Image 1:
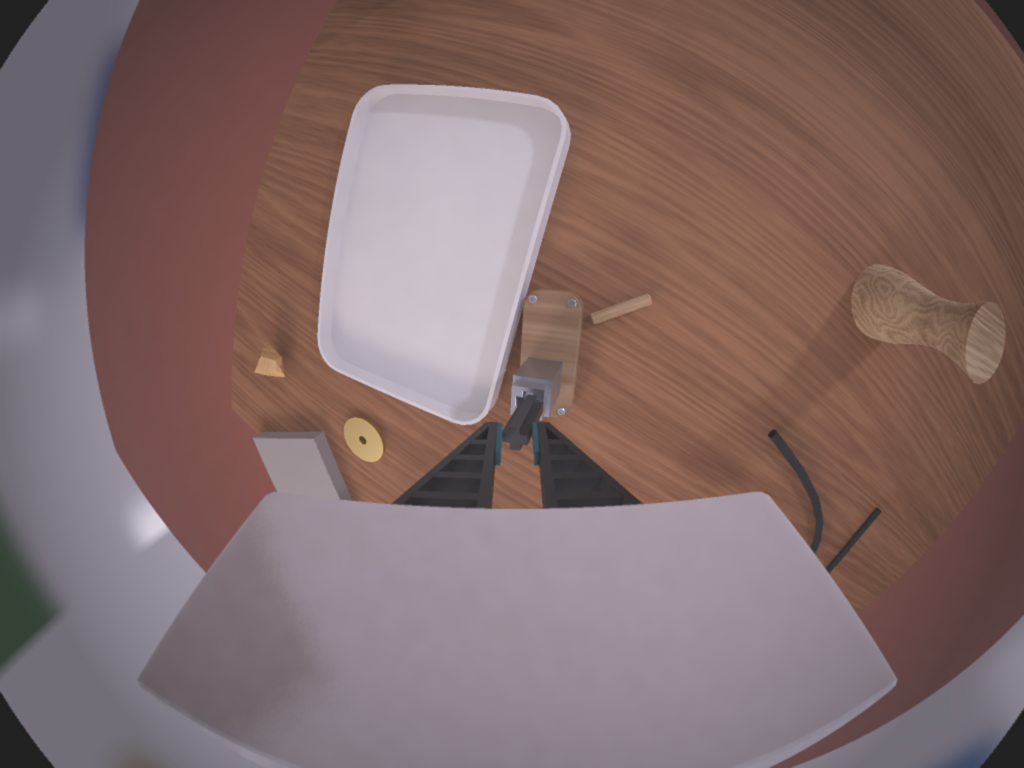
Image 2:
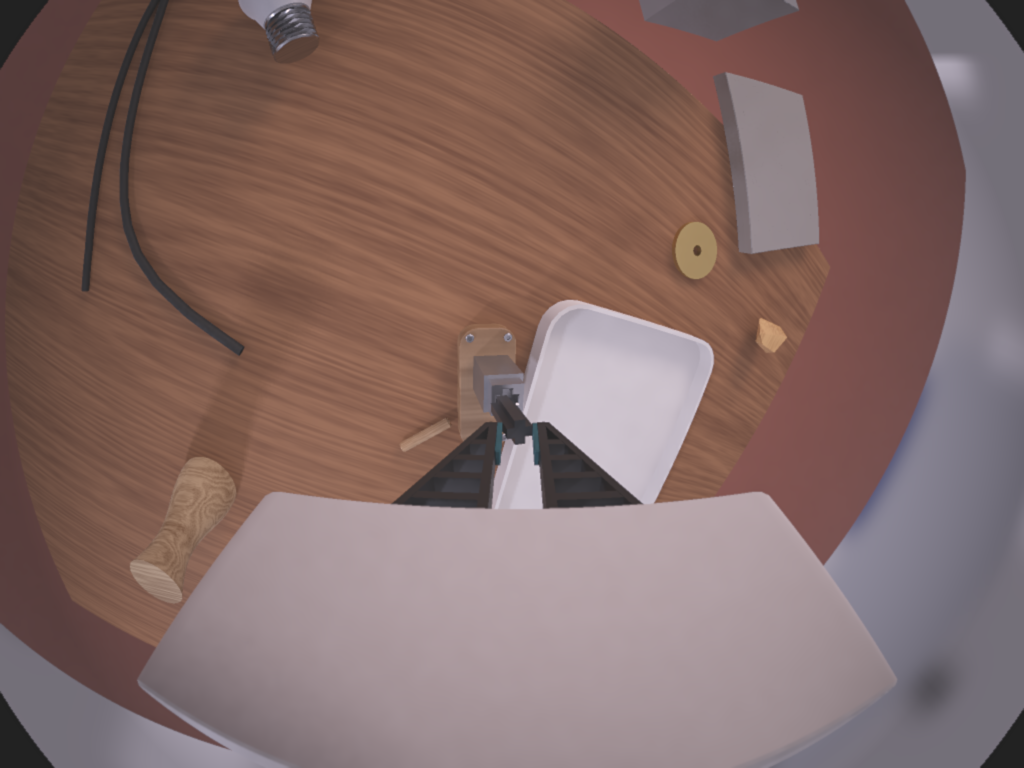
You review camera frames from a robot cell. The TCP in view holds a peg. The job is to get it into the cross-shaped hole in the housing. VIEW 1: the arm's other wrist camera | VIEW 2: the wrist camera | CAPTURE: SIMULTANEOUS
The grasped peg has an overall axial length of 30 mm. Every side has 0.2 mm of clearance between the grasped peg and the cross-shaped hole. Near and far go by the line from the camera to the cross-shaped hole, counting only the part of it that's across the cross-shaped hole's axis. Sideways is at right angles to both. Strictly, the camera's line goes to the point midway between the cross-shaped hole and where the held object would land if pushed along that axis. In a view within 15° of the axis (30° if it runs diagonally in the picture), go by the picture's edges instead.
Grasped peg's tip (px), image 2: (502, 406)
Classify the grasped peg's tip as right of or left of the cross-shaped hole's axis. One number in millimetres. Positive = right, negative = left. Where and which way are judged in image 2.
-4
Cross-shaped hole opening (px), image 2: (507, 399)
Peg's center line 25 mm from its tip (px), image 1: (517, 432)
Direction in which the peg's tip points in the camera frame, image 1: [0.28, -0.41, 0.87]
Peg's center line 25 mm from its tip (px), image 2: (516, 427)
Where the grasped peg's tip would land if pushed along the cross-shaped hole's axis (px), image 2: (500, 402)
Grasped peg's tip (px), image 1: (532, 405)
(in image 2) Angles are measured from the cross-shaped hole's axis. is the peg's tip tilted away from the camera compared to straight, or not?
yes
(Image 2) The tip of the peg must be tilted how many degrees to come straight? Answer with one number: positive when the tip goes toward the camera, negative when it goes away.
+3°
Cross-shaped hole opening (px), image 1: (526, 403)
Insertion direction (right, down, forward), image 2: [-0.27, -0.36, 0.89]
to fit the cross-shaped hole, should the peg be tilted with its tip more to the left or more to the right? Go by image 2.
right
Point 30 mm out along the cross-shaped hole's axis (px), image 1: (508, 431)
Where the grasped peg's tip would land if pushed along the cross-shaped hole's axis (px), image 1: (534, 401)
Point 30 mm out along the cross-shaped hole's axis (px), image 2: (525, 428)
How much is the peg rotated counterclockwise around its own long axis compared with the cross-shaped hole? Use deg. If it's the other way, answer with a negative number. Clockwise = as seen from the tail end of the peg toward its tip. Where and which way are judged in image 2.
3
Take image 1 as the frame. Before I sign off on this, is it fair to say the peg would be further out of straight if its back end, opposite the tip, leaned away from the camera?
Yes
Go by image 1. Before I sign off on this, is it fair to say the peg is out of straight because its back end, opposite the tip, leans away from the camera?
Yes
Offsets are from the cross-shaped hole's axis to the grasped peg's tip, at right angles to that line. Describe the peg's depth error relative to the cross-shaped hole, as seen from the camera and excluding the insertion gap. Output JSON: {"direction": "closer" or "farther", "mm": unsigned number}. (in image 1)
{"direction": "closer", "mm": 3}
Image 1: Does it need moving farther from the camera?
Yes.
